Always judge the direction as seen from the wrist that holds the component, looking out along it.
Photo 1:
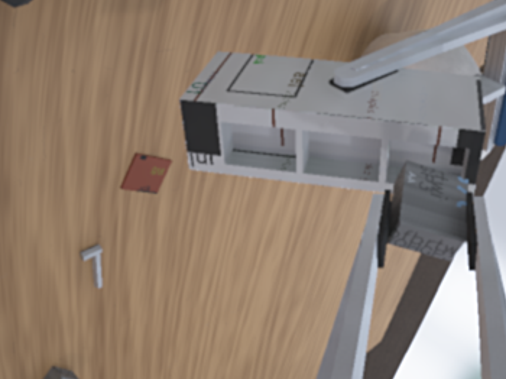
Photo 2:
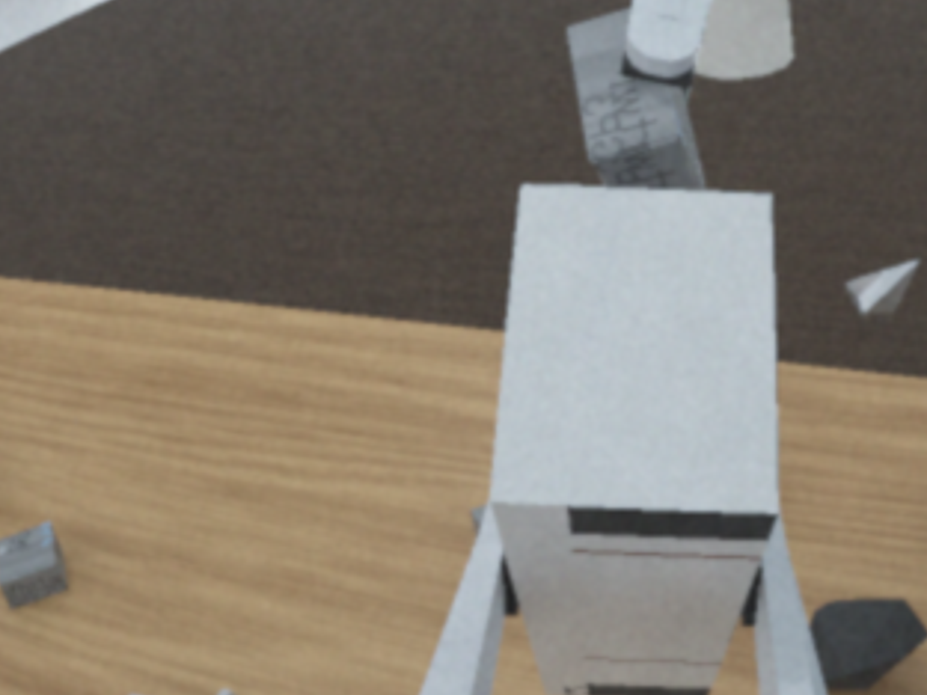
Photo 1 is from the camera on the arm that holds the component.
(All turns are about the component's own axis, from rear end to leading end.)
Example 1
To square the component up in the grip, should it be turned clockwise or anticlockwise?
Anticlockwise
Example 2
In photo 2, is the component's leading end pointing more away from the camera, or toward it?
Toward
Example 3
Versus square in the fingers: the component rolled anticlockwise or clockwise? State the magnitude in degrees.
Clockwise, 20.8 deg
